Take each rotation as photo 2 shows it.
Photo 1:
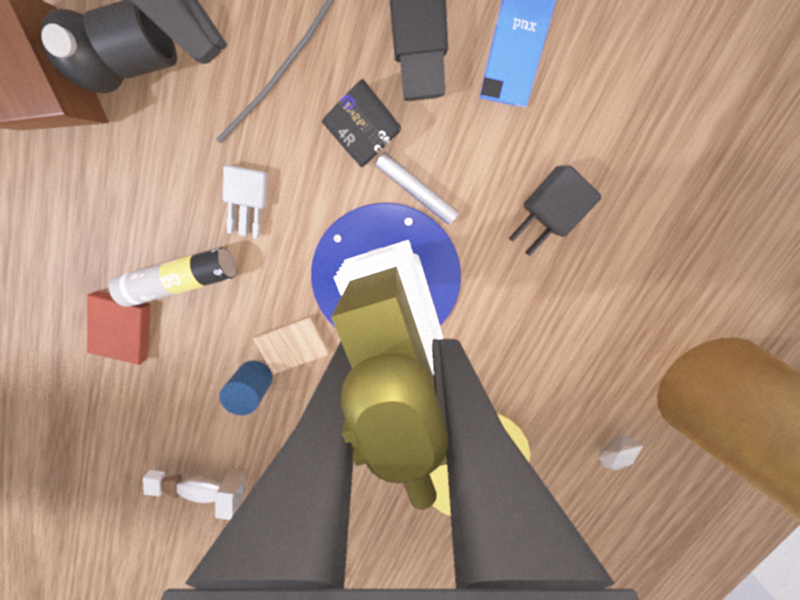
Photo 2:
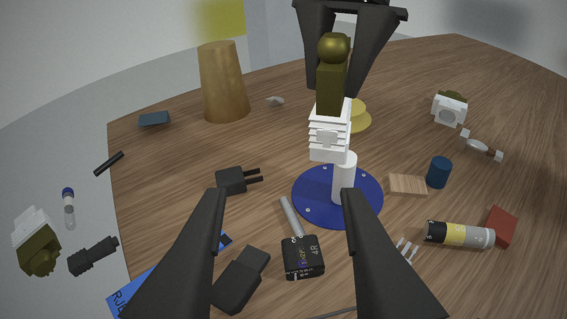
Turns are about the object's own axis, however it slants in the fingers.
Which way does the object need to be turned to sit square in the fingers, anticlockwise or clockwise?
Clockwise
